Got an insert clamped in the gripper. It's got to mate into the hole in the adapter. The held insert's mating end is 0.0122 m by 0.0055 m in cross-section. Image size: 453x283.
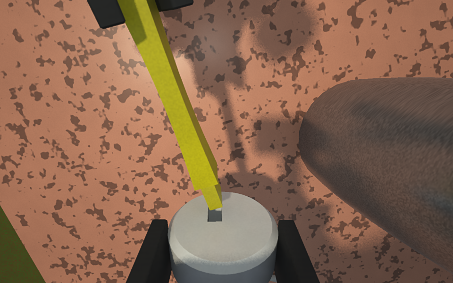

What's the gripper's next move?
Tilt the insert's rear end 17 degrees right and 4 degrees away from the camera, pivoting on its leading end. Move the insert 0.6 mm left and 2.1 mm towards the camera. Then push it straight in.

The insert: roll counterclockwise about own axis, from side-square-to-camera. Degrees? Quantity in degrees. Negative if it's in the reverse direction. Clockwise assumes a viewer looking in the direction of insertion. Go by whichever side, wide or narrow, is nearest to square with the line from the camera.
-13

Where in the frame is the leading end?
[216, 199]

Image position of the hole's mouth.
[214, 211]

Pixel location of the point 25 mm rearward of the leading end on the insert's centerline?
[196, 150]

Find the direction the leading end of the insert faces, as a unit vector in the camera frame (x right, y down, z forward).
[0.29, 0.87, 0.40]

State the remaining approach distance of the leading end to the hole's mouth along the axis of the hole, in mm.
4.5 mm

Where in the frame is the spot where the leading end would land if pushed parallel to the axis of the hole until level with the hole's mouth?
[216, 208]

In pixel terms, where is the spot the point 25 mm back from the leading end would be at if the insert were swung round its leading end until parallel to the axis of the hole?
[215, 145]
